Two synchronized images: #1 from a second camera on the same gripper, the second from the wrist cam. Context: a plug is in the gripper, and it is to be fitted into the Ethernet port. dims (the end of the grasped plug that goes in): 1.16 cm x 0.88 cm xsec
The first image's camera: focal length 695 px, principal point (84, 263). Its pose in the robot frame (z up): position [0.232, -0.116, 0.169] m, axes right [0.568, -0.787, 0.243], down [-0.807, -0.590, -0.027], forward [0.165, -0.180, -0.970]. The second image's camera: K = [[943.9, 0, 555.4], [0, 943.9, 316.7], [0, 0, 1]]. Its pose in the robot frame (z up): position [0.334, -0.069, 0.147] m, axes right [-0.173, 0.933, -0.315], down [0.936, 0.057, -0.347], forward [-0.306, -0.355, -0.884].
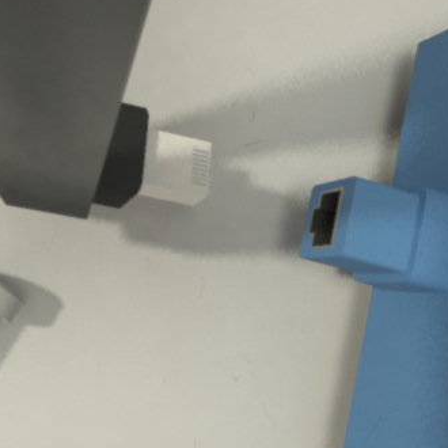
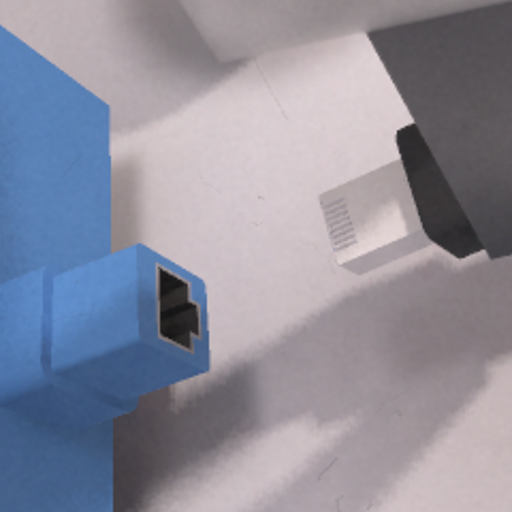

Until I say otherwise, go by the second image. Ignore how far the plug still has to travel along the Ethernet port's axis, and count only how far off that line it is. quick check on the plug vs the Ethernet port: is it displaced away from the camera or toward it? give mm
toward the camera, 3.8 mm
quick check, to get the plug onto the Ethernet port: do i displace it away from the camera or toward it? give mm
away from the camera, 3.8 mm
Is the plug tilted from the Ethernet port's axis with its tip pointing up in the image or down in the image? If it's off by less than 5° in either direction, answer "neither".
neither
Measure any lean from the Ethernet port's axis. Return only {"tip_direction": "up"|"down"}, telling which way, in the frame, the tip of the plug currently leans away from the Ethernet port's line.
{"tip_direction": "down"}
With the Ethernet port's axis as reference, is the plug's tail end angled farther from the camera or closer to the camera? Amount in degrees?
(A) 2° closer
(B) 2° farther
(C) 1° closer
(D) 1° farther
B
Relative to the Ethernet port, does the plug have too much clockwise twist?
No.
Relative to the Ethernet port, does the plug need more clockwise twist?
Yes.
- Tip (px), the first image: (203, 174)
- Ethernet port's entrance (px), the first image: (326, 218)
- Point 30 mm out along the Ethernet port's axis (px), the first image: (204, 184)
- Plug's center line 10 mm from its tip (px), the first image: (158, 165)
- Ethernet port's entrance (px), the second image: (174, 308)
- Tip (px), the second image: (337, 236)
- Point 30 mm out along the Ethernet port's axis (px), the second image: (338, 247)
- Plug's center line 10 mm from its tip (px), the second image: (396, 210)
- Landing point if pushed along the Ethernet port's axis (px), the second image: (157, 304)
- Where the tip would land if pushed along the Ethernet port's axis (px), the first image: (338, 213)
